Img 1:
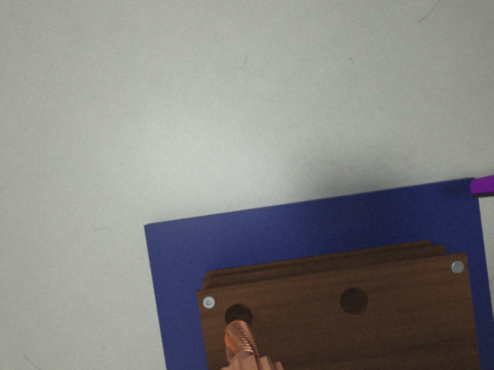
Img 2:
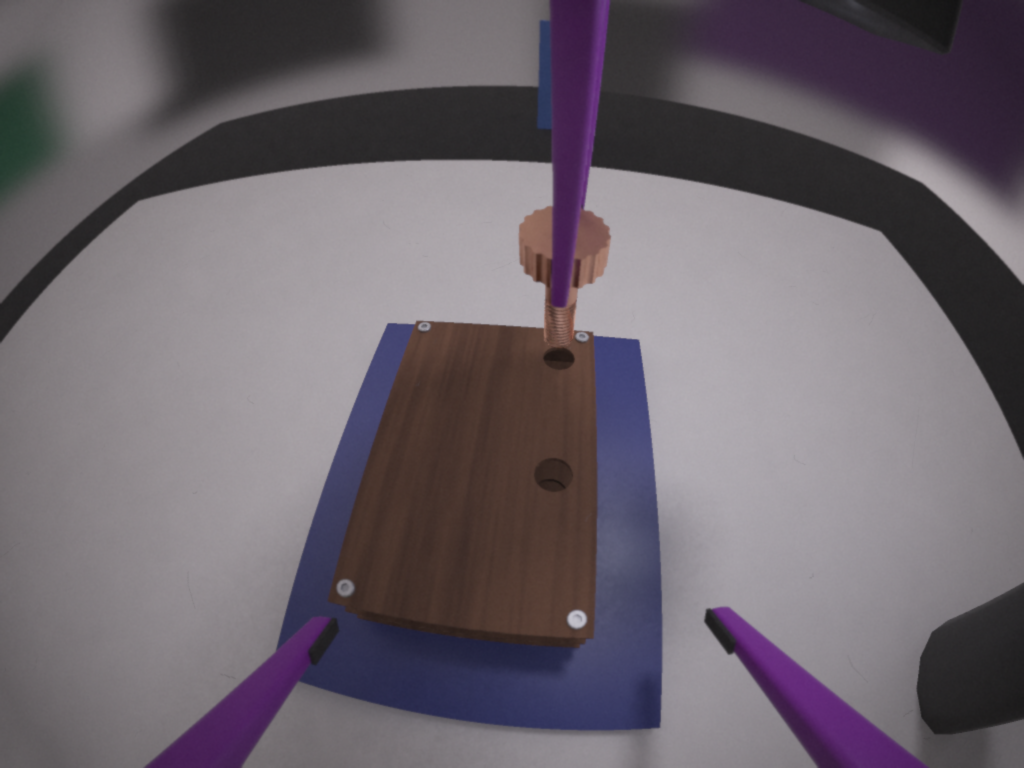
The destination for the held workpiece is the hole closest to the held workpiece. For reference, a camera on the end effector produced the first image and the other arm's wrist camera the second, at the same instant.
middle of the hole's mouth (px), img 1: [238, 317]
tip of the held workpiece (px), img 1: [237, 332]
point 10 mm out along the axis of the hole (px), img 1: [238, 327]
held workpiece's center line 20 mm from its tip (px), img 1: [243, 359]
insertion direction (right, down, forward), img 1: [0.01, -0.03, 1.00]
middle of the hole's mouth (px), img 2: [558, 358]
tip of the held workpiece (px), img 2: [558, 337]
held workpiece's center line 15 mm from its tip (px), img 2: [560, 312]
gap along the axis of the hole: 12 mm
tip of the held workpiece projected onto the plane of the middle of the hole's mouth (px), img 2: [556, 357]
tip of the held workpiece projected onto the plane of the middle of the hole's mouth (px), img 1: [238, 319]
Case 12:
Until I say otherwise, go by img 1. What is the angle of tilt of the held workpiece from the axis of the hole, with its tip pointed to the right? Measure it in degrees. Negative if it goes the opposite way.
-8.2
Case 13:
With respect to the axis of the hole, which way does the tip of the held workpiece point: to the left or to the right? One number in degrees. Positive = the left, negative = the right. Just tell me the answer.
8.2
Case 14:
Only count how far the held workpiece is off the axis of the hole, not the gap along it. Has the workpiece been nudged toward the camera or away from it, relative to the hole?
Away from it
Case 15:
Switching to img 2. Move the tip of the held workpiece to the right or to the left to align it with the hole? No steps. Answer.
right
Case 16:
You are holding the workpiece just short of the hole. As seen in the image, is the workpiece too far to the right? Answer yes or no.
No
